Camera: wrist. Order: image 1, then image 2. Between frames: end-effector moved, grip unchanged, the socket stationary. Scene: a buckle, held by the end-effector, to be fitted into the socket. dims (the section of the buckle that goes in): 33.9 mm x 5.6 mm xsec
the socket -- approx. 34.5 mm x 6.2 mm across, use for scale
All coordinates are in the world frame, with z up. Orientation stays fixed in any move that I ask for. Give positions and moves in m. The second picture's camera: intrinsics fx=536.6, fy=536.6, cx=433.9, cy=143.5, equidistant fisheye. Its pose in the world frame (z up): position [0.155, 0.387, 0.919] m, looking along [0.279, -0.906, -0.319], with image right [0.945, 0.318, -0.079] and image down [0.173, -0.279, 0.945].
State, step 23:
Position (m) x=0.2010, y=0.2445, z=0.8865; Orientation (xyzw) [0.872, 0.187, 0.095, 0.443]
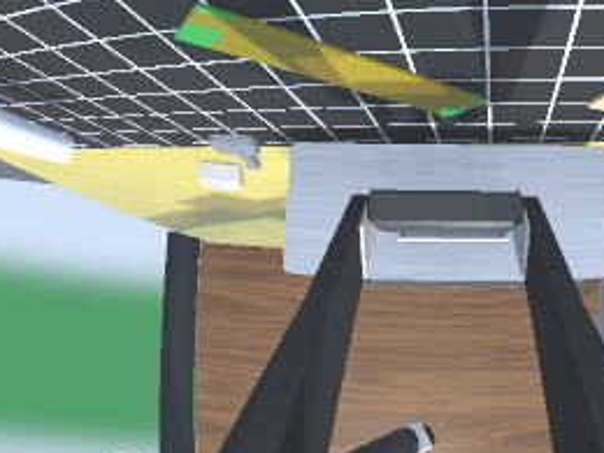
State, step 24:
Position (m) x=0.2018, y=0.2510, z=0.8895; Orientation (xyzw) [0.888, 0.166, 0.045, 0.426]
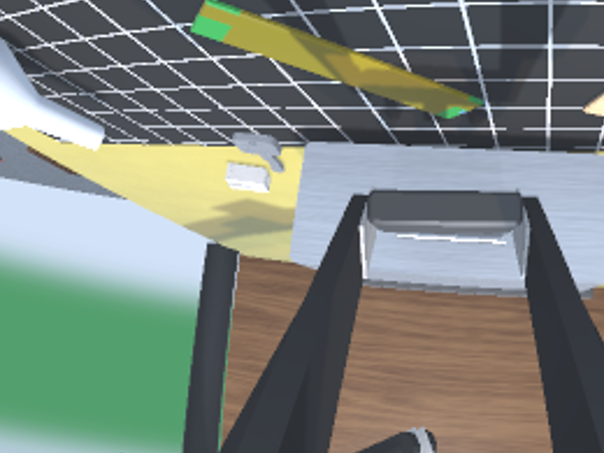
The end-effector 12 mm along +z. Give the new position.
x=0.2018, y=0.2510, z=0.9015
